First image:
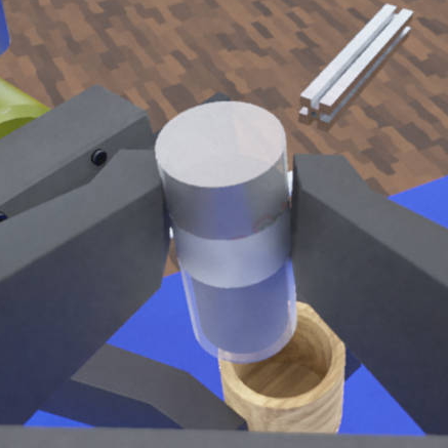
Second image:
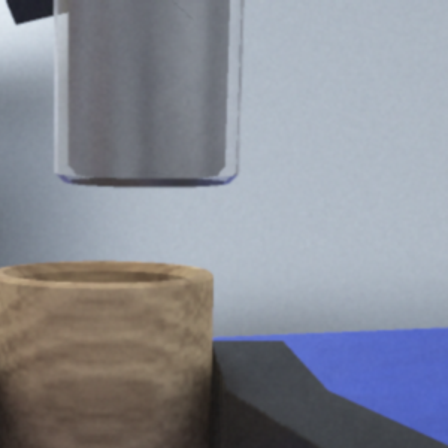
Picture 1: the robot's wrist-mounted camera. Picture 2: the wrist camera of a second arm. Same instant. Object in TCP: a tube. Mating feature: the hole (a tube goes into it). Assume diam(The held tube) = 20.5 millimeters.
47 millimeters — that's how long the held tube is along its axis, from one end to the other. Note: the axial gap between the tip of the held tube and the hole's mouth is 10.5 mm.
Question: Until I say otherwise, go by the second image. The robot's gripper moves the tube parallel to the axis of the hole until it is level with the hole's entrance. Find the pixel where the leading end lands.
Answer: (145, 276)

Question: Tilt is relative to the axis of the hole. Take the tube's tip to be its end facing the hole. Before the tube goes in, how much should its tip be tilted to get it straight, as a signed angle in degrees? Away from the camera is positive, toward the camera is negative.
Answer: -2°

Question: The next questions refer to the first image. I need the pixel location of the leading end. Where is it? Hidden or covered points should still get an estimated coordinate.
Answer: (245, 321)

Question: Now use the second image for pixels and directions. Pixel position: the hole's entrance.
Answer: (101, 271)

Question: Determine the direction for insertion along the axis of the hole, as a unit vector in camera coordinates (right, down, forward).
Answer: [0.00, 0.98, 0.20]

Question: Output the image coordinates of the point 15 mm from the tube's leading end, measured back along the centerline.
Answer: (148, 41)

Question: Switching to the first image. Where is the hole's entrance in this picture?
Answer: (281, 350)

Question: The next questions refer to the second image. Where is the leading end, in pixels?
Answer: (146, 181)

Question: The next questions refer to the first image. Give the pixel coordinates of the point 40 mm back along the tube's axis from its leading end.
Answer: (224, 173)

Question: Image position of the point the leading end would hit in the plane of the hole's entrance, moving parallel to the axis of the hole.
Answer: (248, 351)

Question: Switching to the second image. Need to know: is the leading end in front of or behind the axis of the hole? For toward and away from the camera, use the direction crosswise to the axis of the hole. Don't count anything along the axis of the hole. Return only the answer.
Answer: In front

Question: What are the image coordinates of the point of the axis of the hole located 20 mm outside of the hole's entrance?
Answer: (102, 95)

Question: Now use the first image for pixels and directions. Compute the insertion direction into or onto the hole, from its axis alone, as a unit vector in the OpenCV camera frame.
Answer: [0.07, 0.70, 0.71]

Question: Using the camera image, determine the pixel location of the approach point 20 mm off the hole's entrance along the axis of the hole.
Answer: (278, 290)
